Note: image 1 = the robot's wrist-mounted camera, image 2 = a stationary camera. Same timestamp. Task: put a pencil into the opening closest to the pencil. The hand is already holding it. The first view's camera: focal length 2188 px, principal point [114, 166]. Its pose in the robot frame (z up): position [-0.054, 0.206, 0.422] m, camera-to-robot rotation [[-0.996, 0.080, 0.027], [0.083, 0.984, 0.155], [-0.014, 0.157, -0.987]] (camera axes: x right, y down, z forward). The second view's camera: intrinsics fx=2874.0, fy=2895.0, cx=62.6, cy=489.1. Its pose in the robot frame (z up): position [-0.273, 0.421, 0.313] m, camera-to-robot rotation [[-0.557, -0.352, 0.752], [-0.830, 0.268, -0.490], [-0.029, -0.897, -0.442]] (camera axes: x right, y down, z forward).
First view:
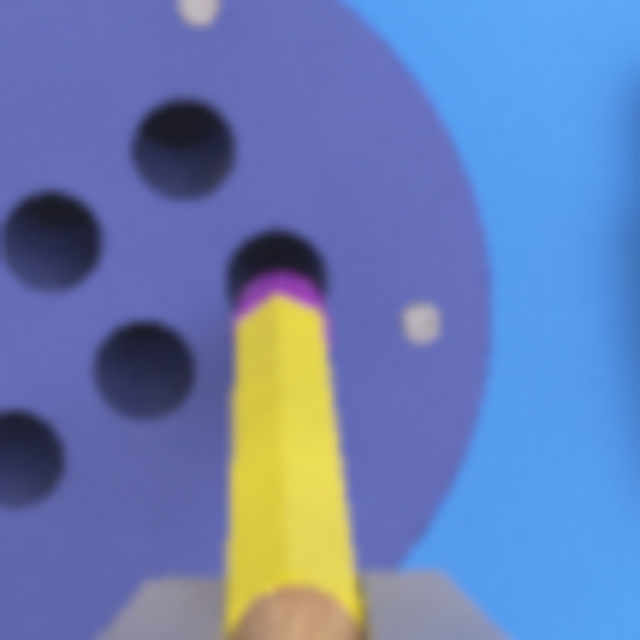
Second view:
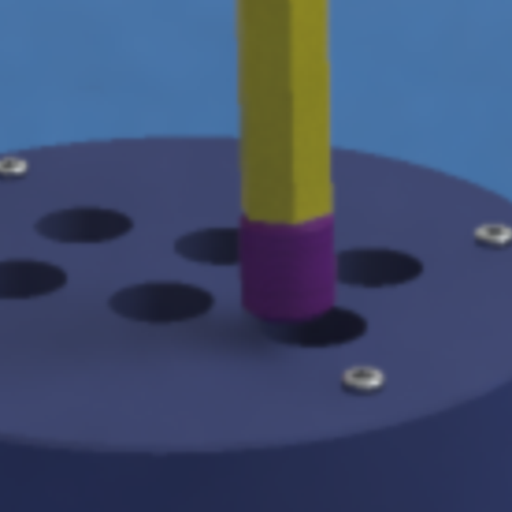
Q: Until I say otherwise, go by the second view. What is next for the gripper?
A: Swing the pencil's tail end 2 deg toward the viewer, pivoting on its leading end. Move the pencil 2.5 mm to the right and 2.1 mm away from the viewer. Then push it straight in.

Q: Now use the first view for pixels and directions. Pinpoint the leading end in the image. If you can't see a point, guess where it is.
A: [281, 316]

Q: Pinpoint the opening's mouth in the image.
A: [276, 280]

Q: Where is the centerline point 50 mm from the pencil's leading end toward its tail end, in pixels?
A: [287, 454]

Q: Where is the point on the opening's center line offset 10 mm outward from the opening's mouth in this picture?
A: [282, 301]

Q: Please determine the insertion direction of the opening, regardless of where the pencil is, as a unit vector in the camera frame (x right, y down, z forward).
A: [0.01, -0.16, 0.99]

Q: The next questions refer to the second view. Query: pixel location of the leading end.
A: [288, 310]

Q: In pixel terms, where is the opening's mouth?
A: [313, 325]

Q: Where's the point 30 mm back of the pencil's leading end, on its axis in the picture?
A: [281, 13]

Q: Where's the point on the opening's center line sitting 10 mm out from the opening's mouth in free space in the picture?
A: [314, 232]

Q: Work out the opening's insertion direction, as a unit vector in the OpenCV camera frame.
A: [0.03, 0.90, 0.44]

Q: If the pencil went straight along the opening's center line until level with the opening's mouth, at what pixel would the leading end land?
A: [288, 333]

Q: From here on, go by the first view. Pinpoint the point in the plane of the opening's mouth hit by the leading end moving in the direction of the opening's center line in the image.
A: [279, 311]
